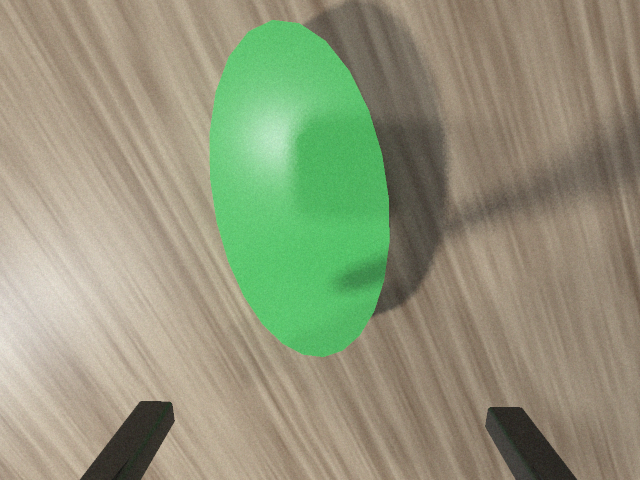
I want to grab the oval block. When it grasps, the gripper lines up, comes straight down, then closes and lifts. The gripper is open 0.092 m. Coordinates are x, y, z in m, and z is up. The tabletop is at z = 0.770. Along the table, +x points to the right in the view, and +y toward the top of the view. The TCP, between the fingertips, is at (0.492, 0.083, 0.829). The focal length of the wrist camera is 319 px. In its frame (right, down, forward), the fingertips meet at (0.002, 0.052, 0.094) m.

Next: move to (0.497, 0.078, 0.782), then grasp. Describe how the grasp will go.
It slips out as the fingers close.

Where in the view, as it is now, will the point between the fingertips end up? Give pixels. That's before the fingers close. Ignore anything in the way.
(338, 340)

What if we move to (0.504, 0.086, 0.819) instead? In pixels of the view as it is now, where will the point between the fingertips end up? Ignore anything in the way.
(363, 382)

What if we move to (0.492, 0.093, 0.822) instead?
(328, 368)

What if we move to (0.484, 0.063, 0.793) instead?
(307, 387)

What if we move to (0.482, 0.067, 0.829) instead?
(294, 457)
